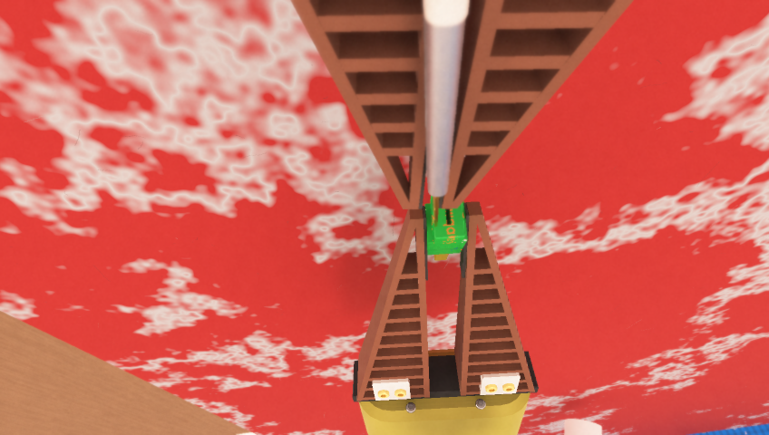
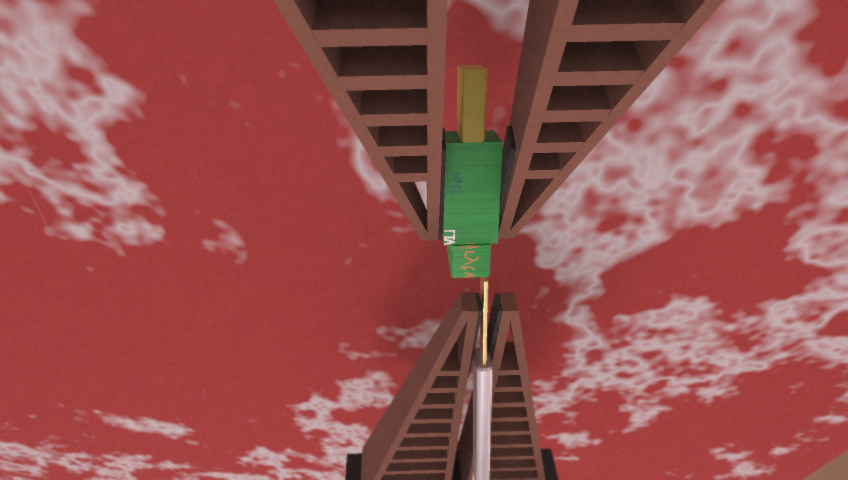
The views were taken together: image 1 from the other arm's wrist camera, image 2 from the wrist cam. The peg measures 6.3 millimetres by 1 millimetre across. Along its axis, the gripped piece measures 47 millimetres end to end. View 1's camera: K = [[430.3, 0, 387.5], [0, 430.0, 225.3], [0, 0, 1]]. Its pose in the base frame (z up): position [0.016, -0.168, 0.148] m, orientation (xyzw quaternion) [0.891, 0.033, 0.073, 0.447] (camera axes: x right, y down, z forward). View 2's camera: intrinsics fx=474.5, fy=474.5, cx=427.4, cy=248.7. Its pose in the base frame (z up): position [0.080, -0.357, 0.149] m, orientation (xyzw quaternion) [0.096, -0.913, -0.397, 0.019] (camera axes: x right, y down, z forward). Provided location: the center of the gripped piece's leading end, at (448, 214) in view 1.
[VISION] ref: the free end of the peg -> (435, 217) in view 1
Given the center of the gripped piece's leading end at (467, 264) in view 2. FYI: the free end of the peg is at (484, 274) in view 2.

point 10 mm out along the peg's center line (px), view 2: (484, 240)
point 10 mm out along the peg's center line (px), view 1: (434, 227)
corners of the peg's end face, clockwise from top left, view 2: (480, 268), (484, 268), (487, 281), (484, 281)
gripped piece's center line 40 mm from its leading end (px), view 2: (470, 102)
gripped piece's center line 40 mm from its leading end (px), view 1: (440, 241)
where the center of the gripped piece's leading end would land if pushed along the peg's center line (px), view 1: (448, 211)
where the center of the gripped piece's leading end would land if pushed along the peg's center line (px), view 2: (467, 272)
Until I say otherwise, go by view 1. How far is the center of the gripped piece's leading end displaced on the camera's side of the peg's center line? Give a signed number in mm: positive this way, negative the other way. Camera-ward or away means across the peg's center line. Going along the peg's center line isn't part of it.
-2.1
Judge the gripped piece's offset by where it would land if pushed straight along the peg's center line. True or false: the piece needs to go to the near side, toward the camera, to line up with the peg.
True
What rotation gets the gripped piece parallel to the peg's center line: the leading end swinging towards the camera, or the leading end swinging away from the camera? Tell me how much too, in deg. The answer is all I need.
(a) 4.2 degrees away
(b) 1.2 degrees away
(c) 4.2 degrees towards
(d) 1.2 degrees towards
a
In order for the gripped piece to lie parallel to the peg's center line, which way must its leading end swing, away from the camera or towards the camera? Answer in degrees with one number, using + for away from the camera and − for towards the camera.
4.2
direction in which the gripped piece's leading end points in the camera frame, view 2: [0.02, 0.91, 0.42]
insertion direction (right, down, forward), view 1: [-0.09, -0.32, -0.94]
